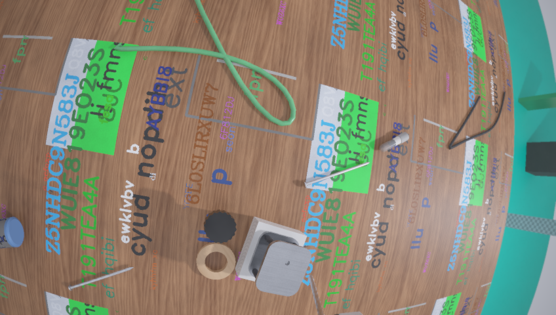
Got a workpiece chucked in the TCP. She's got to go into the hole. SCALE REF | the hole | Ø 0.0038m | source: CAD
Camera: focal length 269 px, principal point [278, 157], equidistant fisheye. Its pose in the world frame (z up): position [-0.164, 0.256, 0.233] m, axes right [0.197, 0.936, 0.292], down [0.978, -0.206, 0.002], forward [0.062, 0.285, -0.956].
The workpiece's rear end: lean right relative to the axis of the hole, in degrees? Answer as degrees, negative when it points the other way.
-17.0
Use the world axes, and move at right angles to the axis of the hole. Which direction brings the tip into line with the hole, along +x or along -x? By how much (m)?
0.0055 m +x
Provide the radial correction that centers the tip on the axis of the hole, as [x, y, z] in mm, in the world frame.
[5.5, -3.3, 0.0]
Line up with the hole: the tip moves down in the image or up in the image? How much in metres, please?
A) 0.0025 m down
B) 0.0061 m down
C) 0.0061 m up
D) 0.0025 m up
B
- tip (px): [310, 274]
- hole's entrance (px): [287, 263]
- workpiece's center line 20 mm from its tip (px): [314, 289]
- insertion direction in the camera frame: [-0.29, 0.00, 0.96]
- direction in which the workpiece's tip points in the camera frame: [0.00, 0.00, 1.00]
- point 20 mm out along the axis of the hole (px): [297, 273]
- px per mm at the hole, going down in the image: 1.2
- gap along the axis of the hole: 0.0363 m
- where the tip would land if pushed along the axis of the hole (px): [290, 255]
